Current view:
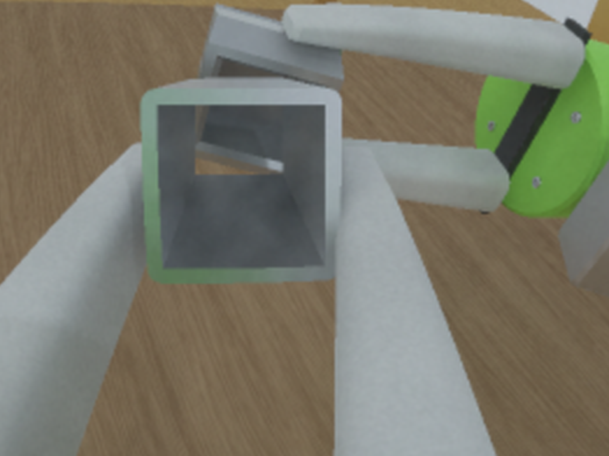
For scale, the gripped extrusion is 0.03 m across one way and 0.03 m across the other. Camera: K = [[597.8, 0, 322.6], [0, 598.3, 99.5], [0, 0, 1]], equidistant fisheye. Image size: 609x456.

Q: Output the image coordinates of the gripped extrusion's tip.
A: (238, 130)
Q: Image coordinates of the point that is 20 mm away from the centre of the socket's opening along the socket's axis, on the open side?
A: (253, 157)
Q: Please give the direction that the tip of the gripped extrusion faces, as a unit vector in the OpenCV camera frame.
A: [-0.15, -0.05, 0.99]
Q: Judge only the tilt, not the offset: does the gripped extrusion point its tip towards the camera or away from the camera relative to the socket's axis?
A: away
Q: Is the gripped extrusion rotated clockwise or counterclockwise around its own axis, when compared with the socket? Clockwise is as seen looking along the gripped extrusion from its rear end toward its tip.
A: counterclockwise
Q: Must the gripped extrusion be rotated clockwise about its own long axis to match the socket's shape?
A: yes
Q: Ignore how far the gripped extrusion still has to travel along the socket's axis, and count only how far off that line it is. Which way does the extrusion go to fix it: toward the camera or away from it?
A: Away from the camera, 3 mm.
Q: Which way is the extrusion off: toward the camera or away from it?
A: Toward the camera, 3 mm.
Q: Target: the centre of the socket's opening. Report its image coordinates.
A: (258, 118)
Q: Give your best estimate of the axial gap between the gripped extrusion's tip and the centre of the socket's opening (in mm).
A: 12
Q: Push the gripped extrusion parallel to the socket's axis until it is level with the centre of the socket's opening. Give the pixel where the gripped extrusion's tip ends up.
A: (242, 108)
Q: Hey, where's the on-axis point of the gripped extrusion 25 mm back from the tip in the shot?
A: (239, 141)
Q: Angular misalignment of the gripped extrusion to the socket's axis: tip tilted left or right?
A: left
